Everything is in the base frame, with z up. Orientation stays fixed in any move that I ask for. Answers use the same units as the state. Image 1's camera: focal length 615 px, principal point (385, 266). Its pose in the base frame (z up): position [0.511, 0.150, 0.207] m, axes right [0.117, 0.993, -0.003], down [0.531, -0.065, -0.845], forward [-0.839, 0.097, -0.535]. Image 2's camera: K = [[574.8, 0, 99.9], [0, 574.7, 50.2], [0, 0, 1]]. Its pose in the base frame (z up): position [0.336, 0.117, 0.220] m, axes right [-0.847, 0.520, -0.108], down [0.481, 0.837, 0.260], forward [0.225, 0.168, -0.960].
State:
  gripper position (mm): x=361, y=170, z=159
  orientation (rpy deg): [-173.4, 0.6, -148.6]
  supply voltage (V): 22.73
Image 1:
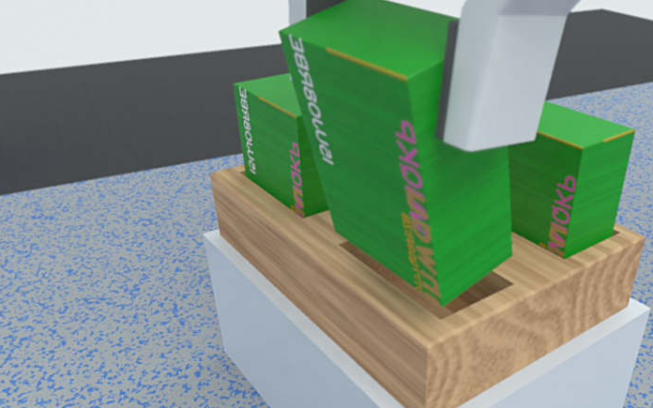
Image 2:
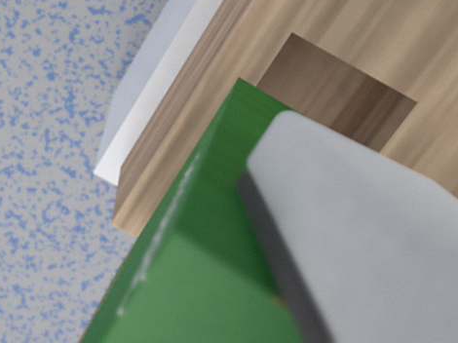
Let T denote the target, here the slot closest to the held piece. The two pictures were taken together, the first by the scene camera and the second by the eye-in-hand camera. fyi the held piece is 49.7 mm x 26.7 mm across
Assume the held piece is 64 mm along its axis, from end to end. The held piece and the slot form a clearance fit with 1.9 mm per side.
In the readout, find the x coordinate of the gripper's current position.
361

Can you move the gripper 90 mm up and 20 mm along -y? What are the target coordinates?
x=361, y=150, z=249
